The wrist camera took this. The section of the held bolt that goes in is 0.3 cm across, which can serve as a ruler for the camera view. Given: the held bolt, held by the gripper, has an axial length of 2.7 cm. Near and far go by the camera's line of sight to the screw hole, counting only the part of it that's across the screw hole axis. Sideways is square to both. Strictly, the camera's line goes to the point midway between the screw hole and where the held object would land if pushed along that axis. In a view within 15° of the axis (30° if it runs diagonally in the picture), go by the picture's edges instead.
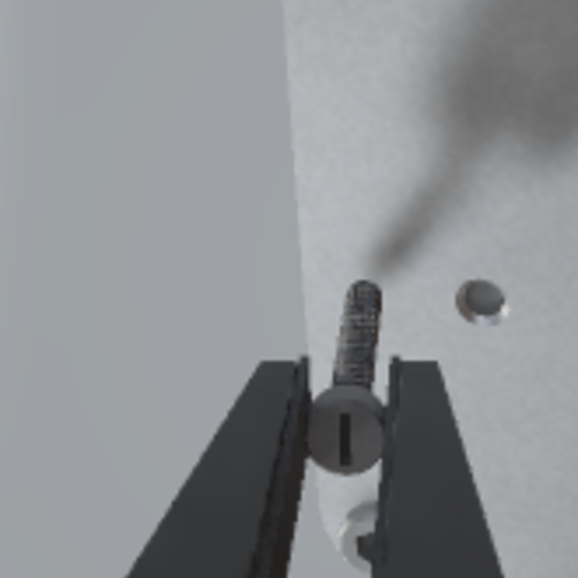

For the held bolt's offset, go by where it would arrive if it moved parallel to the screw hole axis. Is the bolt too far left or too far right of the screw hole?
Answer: left
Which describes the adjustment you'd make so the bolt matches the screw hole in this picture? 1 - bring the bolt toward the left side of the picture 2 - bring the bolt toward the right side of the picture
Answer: 2
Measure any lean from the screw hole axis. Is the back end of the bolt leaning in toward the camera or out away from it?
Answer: toward
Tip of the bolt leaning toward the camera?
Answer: No
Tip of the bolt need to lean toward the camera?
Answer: Yes
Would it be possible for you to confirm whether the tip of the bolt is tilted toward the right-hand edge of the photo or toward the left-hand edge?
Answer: It is tilted toward the left-hand edge.
